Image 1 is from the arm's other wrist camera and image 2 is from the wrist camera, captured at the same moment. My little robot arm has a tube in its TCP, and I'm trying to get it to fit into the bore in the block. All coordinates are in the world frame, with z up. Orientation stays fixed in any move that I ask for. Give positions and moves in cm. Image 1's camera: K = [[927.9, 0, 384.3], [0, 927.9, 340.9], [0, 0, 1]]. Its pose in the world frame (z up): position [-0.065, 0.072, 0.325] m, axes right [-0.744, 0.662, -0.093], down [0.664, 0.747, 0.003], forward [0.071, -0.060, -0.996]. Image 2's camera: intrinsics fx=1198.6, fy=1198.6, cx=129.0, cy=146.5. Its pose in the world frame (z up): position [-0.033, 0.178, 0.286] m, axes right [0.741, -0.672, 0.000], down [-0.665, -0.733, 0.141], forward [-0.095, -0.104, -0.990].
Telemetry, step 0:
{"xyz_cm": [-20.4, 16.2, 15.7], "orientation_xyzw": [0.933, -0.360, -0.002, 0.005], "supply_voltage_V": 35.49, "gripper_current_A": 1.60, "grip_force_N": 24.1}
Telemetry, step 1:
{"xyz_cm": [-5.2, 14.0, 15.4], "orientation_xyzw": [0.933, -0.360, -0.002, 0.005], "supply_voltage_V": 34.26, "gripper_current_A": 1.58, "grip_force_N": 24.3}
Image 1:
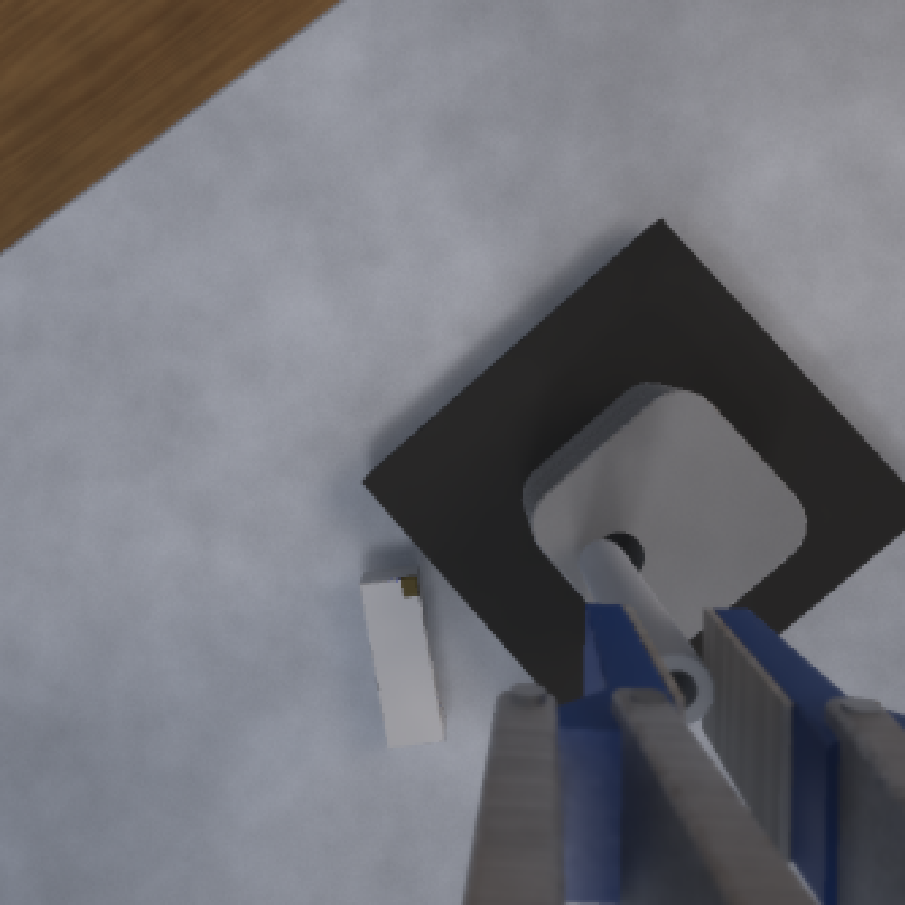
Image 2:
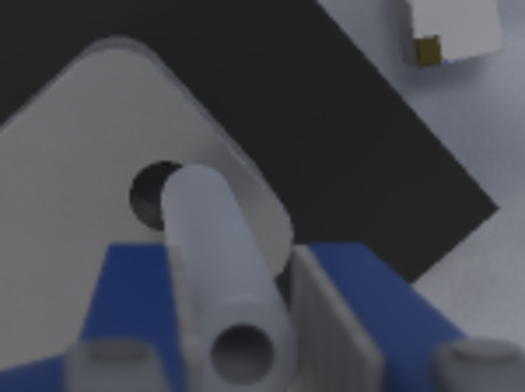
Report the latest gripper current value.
1.58 A

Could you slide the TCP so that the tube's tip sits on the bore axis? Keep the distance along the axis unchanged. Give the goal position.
[-5.6, 14.3, 15.4]

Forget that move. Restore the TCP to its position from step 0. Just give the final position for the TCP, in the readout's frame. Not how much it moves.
[-20.4, 16.2, 15.7]
